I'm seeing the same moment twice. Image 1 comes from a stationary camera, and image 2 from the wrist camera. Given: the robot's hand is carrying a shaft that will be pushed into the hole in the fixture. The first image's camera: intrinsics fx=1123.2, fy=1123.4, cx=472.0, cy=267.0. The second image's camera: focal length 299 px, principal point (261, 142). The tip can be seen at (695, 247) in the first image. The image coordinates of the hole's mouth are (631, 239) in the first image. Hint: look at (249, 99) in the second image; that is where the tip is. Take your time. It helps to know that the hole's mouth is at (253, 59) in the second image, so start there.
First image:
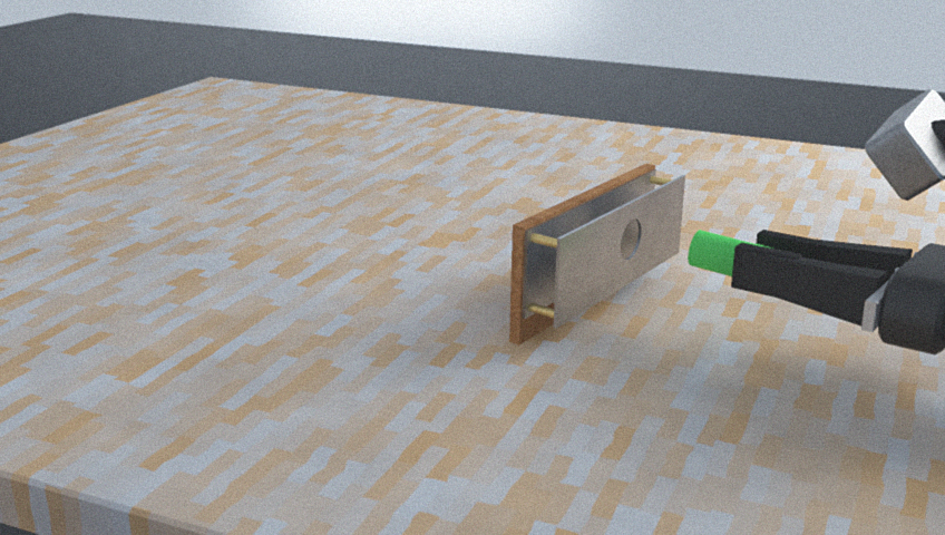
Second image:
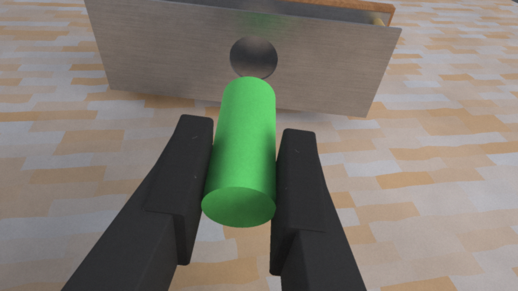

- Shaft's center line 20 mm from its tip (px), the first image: (728, 256)
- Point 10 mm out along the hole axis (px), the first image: (646, 242)
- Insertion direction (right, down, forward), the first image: [-0.81, -0.23, 0.55]
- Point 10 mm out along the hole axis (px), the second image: (251, 69)
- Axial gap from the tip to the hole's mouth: 41.2 mm
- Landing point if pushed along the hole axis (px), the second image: (257, 53)
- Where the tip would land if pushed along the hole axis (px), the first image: (632, 232)
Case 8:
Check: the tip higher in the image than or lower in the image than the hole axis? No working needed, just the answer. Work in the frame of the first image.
Higher
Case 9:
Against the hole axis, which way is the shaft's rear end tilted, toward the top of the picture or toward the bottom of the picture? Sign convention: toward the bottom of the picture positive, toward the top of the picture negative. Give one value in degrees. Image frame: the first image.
1
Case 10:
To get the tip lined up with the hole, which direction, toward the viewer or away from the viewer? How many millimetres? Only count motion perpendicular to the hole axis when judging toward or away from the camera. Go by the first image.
Toward, 0.1 mm
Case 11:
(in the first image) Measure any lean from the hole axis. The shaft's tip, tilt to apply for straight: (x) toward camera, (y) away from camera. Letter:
y
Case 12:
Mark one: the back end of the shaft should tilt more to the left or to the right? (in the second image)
left
